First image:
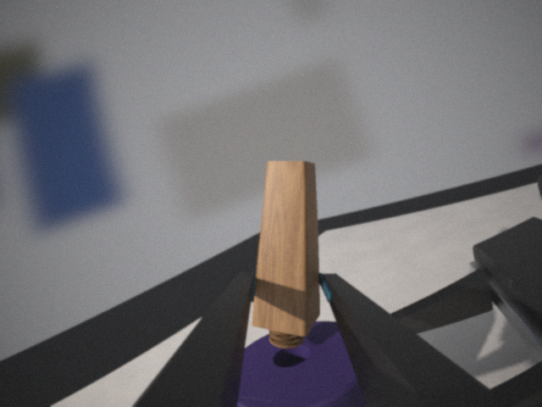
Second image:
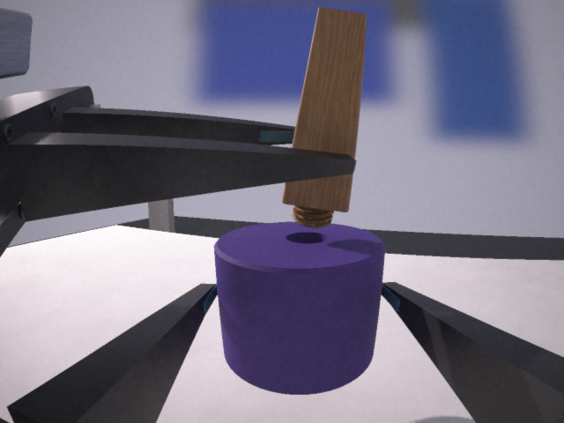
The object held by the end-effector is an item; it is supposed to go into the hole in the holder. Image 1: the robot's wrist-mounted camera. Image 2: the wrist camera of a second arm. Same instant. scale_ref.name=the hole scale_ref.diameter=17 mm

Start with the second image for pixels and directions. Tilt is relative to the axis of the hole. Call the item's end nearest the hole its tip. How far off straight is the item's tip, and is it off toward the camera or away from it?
16°, away from the camera

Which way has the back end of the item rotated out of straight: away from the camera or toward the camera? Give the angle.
Toward the camera, 16°

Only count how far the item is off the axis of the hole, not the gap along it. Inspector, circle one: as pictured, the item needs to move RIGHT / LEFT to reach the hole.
Left

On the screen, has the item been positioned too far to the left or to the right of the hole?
It has been positioned too far to the right.

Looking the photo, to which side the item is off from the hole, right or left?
Right

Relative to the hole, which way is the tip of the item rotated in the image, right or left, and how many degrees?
Left, 7 degrees

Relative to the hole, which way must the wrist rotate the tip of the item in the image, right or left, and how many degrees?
Right, 7 degrees
